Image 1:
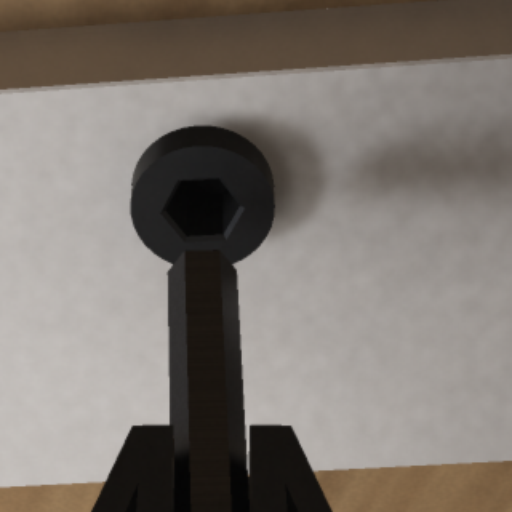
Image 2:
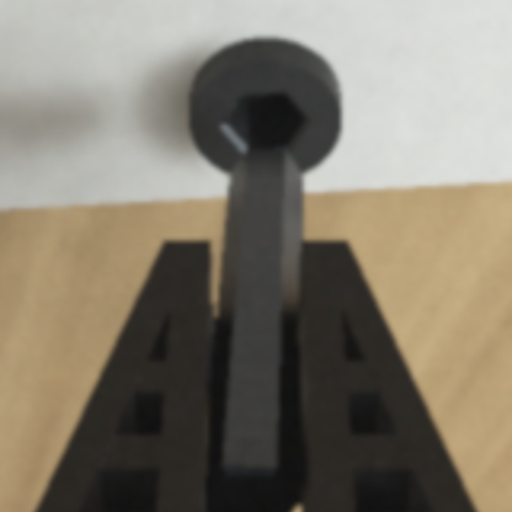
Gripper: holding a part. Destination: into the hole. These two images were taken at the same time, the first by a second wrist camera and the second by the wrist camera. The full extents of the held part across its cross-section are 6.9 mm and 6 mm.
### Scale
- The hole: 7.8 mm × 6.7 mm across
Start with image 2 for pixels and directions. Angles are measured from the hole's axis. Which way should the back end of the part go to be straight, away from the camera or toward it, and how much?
Away from the camera, 13 degrees.
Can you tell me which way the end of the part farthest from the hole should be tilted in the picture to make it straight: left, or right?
Right
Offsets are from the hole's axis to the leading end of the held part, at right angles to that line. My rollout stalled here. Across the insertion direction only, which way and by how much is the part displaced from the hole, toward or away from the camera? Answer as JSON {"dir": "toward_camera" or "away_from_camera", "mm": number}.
{"dir": "toward_camera", "mm": 0.9}
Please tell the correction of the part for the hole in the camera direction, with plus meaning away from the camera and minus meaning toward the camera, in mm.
+0.9 mm
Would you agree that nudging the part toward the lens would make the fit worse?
Yes
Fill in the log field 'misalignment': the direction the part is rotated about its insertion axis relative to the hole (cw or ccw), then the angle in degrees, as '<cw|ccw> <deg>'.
cw 4
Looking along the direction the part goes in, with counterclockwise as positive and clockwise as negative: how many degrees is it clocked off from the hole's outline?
-4°
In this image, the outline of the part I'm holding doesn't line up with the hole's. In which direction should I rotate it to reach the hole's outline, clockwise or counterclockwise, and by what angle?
Counterclockwise, 4°.
